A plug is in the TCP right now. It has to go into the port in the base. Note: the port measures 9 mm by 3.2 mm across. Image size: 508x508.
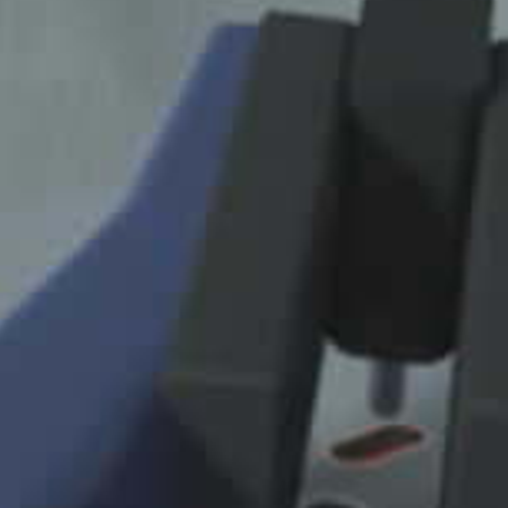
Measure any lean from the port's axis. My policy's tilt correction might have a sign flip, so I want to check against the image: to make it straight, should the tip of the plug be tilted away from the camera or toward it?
The tip should be tilted toward the camera.

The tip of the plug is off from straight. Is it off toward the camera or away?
away

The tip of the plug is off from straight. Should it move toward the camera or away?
toward

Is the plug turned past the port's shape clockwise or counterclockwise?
counterclockwise

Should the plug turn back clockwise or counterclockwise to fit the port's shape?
clockwise

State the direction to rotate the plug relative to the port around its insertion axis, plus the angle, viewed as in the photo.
clockwise, 34°

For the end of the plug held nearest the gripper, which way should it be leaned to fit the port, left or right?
right

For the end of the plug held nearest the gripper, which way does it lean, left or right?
left
